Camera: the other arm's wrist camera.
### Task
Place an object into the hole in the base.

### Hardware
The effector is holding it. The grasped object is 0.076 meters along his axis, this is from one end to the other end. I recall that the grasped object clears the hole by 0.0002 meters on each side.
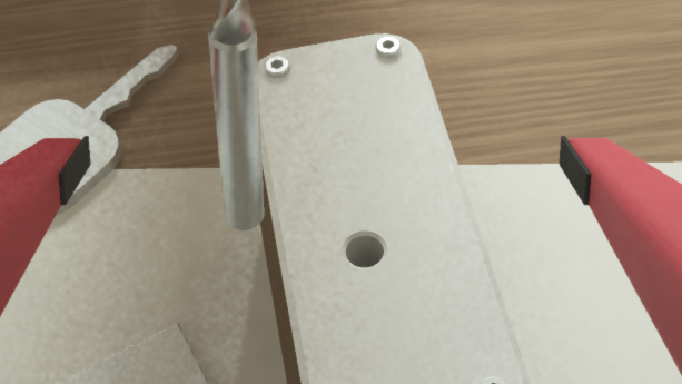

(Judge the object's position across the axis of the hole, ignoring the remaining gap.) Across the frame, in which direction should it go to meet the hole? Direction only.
right
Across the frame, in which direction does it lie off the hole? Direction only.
left
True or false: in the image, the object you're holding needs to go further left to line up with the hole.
False
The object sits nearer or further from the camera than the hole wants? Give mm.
Nearer, 3.5 mm.
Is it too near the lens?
Yes
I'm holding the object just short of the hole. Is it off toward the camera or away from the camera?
It's off toward the camera.
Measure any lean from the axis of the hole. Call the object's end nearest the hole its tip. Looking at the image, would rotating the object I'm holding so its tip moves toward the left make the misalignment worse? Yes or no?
Yes
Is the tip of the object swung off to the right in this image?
No.
